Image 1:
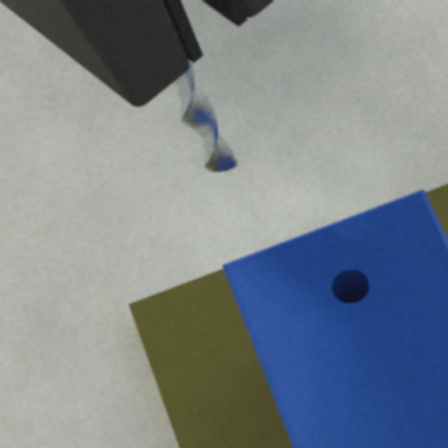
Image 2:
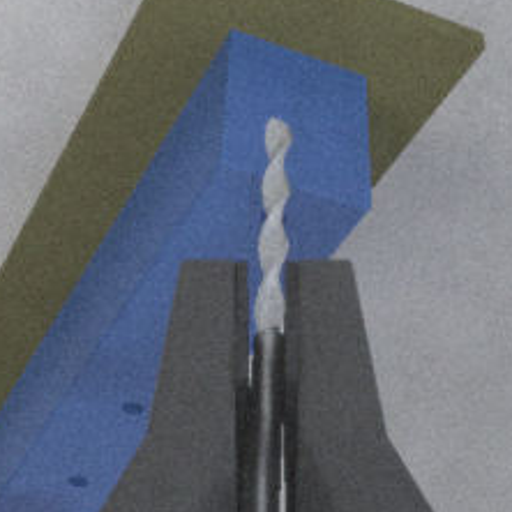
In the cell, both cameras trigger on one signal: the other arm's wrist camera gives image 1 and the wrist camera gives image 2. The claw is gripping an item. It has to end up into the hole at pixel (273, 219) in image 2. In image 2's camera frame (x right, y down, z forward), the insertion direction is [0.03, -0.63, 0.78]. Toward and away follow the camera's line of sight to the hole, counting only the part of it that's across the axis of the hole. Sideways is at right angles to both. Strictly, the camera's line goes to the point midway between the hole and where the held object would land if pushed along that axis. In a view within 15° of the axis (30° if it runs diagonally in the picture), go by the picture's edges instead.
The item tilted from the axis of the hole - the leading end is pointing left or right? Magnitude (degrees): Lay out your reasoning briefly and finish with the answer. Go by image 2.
Leading end at x=279, y=125
50 mm back along its center line: x=262, y=493
If it were straight, that would be at x=266, y=507
The difference has a component of 5.1 px left
At about 10.31 px/mm, that's 5.1 / 10.31 = 0.5 mm
Its back end leans asin(0.5 / 50) = 1° that way, so its leading end points right
=> Right, 1°
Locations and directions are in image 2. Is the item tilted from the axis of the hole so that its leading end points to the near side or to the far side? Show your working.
Leading end at x=279, y=125
50 mm back along its center line: x=262, y=493
If it were straight, that would be at x=266, y=507
The difference has a component of 12.3 px to the near side
At about 5.03 px/mm, that's 12.3 / 5.03 = 2.4 mm
Its back end leans asin(2.4 / 50) = 3° that way, so its leading end points to the far side
=> Far side
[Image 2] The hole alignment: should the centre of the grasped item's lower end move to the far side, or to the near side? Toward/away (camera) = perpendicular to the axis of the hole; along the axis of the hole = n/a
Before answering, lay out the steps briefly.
Image 2: leading end at x=279, y=125, hole at x=273, y=219
Image 1: leading end at x=221, y=165, hole at x=350, y=286
Let g be the gap along the axis, d the offset away from image 2's camera, and s the offset to the right in image 2
s ≈ 0.4 mm
In image 2 it looks -11.9 mm out along the axis: 0.79 g + 0.62 d = -11.9
In image 1 it looks 16.2 mm out along the axis: 0.44 g - 0.77 d + 0.46 s = 16.2
Solving: g = 0.9 mm, d = -20.3 mm
=> Far side
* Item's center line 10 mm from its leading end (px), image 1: x=196, y=112
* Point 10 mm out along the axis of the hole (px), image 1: x=338, y=242
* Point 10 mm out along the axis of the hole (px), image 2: x=270, y=279
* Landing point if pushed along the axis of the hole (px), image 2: x=279, y=121
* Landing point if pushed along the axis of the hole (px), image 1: x=222, y=169
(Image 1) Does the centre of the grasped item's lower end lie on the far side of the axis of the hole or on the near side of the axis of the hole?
Far side
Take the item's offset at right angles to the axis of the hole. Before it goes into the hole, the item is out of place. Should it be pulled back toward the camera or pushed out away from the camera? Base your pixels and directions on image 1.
Pulled back
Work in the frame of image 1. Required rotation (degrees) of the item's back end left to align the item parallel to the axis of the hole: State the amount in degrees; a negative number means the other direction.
-2
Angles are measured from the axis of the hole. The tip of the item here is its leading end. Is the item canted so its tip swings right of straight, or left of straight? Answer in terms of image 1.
Right
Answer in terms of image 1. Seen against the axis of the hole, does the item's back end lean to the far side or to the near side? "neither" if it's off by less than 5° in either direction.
neither
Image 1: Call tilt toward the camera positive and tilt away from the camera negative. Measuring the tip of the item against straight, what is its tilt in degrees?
+2°
